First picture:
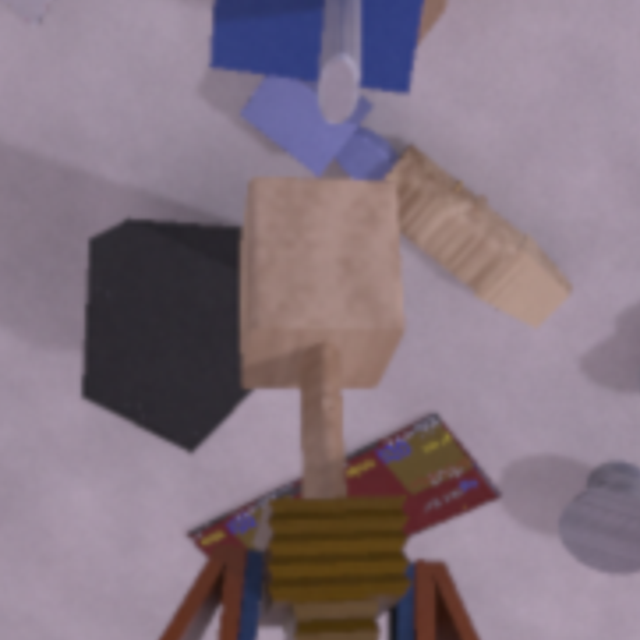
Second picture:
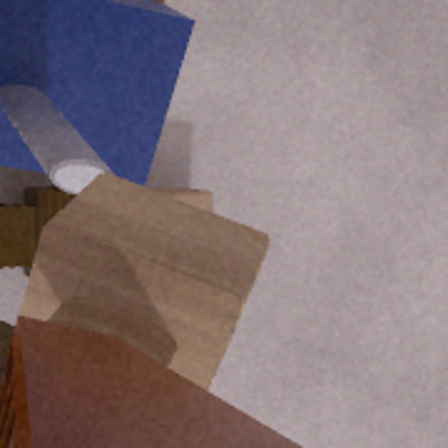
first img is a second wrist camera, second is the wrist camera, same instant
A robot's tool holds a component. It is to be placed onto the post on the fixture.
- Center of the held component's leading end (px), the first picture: x=314, y=218
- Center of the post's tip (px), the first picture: x=338, y=91
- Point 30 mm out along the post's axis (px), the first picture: x=334, y=196
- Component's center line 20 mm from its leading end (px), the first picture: x=320, y=378
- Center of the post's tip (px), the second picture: x=84, y=179
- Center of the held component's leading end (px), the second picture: x=163, y=261
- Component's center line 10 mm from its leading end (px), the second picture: x=140, y=295
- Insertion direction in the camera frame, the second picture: [-0.22, -0.45, 0.86]
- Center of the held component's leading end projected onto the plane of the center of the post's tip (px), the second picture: x=85, y=165
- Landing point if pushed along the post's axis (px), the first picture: x=323, y=92
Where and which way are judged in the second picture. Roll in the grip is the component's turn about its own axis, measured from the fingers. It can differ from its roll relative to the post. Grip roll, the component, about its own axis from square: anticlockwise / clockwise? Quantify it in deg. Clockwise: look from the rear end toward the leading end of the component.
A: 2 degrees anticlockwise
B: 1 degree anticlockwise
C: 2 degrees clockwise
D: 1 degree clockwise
C
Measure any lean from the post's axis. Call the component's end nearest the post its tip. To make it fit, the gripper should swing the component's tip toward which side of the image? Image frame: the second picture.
Left
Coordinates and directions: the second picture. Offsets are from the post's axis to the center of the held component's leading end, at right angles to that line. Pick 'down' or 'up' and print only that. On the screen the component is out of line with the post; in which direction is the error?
up
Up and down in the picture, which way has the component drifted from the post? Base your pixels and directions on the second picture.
Up
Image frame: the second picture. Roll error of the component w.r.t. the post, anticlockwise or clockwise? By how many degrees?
0 degrees
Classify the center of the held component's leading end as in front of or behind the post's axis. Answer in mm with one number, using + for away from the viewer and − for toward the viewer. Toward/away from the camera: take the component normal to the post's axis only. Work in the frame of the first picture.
0
